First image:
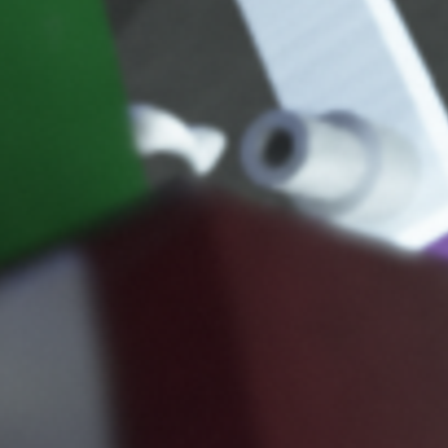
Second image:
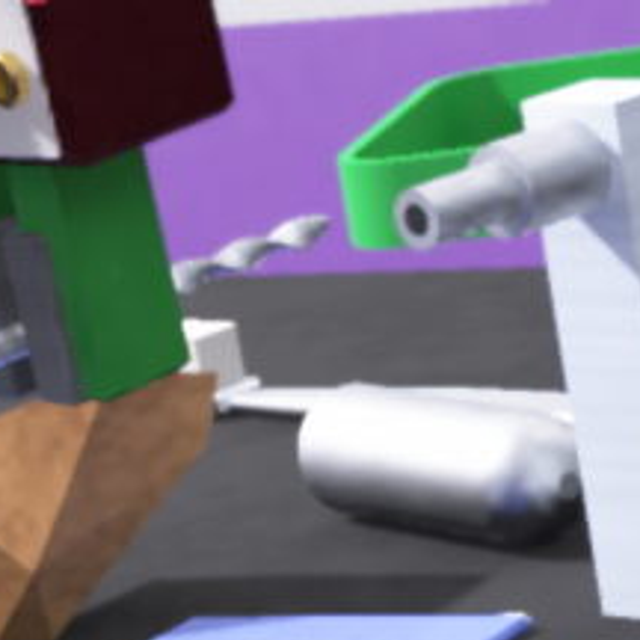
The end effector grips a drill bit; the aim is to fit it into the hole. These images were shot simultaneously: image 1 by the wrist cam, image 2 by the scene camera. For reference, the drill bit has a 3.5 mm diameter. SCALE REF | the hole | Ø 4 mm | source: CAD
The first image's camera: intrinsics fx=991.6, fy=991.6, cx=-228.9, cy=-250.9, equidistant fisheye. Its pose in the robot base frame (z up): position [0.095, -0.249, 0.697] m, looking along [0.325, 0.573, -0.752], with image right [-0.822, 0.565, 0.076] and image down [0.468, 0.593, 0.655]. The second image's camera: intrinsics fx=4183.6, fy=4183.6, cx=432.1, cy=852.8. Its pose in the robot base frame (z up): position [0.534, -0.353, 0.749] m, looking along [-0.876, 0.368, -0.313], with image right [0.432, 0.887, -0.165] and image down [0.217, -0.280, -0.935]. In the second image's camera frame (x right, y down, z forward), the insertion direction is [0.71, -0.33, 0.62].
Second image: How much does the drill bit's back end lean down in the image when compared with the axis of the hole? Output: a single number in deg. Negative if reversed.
2

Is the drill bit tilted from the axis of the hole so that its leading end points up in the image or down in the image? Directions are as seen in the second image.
up

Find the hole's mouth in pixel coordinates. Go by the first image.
(275, 147)

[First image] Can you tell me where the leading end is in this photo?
(210, 152)

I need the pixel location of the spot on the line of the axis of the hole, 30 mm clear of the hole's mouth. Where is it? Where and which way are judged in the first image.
(80, 87)

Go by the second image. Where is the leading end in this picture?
(321, 227)

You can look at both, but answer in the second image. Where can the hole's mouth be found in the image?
(416, 220)

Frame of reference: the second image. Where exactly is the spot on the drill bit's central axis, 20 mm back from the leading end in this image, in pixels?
(189, 276)

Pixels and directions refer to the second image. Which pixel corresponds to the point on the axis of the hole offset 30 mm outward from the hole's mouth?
(221, 285)

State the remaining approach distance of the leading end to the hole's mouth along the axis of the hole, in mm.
14 mm

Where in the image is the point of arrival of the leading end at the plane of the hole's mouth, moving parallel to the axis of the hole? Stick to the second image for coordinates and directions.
(411, 197)

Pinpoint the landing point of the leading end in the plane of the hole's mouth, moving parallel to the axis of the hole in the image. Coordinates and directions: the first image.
(286, 172)

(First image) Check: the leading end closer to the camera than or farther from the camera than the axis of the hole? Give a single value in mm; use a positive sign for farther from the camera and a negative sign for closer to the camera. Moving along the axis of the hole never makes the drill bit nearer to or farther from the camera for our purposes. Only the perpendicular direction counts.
-2
